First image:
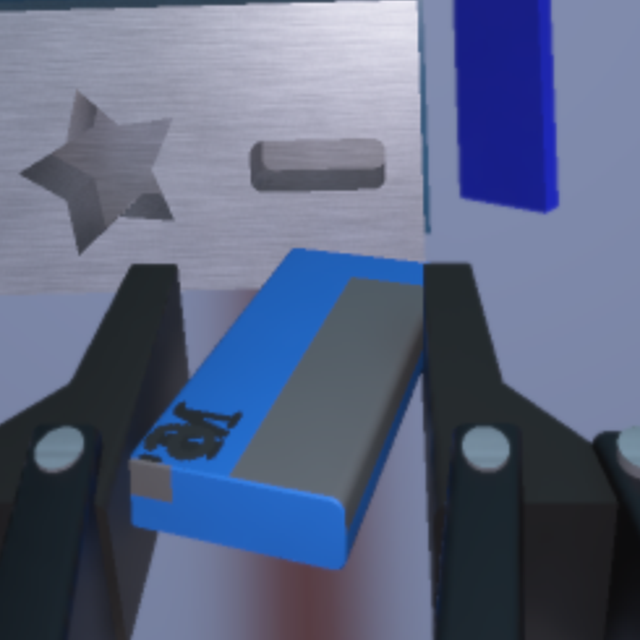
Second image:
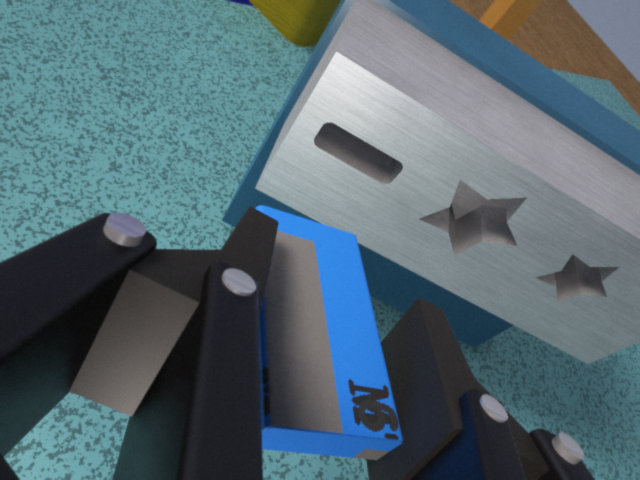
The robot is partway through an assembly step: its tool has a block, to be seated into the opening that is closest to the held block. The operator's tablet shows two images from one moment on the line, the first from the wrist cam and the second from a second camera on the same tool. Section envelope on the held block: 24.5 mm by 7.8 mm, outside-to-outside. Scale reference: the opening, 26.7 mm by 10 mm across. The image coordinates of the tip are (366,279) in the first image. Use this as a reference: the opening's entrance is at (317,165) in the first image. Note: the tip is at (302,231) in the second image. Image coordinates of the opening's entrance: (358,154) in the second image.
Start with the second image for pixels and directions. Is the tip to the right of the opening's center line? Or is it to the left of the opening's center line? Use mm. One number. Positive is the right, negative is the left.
-8.1

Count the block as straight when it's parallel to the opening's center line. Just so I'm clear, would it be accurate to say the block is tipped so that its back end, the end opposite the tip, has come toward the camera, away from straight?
Yes

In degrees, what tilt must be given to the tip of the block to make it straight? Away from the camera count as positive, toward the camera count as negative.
-4°

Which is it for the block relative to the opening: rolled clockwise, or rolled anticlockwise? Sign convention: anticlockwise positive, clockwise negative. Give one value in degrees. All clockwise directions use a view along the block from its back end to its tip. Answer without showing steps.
-1

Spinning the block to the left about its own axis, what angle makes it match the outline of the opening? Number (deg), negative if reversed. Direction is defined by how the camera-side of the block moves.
1

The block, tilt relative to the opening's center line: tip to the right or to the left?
Left

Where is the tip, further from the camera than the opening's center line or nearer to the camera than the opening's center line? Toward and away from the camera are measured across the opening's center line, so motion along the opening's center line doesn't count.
Nearer

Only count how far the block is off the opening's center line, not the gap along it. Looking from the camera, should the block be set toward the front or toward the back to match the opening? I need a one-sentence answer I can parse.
It should be set toward the back.
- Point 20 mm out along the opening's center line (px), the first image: (308,193)
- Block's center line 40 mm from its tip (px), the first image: (256,468)
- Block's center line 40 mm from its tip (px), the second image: (324,405)
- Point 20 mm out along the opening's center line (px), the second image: (346,199)
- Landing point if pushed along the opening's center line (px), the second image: (338,120)
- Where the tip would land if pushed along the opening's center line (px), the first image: (372,197)
